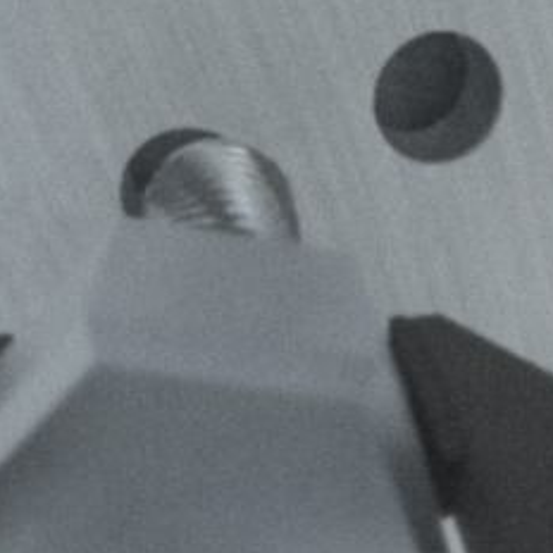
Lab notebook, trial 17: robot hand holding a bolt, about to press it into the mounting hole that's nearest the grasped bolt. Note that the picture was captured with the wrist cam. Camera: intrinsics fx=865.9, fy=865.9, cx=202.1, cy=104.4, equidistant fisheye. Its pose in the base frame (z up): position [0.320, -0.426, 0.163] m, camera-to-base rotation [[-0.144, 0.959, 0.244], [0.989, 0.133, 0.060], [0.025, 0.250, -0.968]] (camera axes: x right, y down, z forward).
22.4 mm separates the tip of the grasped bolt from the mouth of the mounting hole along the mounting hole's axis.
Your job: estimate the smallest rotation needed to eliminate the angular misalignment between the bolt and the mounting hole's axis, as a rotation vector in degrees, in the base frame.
[-4, -1, 0]
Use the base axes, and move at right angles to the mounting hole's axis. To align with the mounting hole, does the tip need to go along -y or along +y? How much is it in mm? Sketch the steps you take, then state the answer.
Move right ≈ -4.4 mm, along [-0.21, 0.98, 0.00]
Move to the far side ≈ 6.0 mm, along [0.98, 0.21, 0.00]
y: -4.4 × 0.98 + 6.0 × 0.21 = -3.1 mm
=> -y, 3.1 mm
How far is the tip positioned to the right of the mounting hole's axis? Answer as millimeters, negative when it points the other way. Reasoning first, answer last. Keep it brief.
Tip at (220, 208), mounting hole at (188, 194)
Gap along the axis ≈ 22.4 mm
Pushed straight in, it lands at (214, 155)
Its miss has a component of 28.5 px right
Scale that way ≈ 6.47 px/mm
Offset = 28.5 / 6.47 = 4.4 mm
=> 4.4
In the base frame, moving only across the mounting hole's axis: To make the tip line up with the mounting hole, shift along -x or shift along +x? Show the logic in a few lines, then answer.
Move right ≈ -4.4 mm, along [-0.21, 0.98, 0.00]
Move to the far side ≈ 6.0 mm, along [0.98, 0.21, 0.00]
x: -4.4 × -0.21 + 6.0 × 0.98 = 6.8 mm
=> +x
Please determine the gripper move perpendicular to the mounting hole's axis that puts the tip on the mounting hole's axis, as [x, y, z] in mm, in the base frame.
[6.8, -3.0, 0.0]
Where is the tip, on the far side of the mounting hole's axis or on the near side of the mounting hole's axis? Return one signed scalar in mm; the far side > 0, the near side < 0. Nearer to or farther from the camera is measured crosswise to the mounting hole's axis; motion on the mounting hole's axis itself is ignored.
-6.0
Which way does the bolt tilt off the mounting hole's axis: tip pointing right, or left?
Right
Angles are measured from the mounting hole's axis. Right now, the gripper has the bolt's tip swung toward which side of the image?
Right
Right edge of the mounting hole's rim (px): (257, 189)
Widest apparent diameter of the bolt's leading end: 140 px
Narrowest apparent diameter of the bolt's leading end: 129 px
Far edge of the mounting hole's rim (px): (193, 257)
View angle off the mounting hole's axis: 20 degrees
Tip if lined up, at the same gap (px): (189, 253)
